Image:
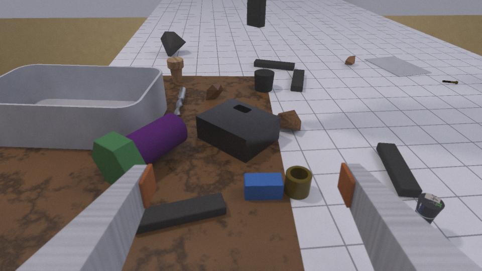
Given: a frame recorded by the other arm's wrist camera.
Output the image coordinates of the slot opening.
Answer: (242, 108)

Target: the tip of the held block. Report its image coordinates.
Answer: (255, 25)

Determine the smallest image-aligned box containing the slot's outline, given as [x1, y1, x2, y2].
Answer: [233, 104, 251, 113]

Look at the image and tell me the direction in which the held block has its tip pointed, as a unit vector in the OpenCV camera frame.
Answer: [-0.01, 0.84, 0.54]

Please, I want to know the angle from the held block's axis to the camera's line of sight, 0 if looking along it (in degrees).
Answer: 78

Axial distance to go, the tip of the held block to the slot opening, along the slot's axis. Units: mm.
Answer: 79.1 mm

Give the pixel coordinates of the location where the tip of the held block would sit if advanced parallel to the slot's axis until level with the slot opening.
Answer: (252, 102)

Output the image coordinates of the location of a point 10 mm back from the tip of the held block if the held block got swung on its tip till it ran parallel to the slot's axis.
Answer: (256, 14)

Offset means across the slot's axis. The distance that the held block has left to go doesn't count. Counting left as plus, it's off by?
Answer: -10.8 mm

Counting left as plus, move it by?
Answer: 10.8 mm

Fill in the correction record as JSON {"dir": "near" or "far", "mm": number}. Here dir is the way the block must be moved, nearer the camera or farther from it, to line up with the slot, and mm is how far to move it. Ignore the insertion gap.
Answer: {"dir": "near", "mm": 14.5}

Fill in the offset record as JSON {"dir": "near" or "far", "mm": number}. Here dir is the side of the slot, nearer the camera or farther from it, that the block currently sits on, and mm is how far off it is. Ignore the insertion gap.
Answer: {"dir": "far", "mm": 14.5}
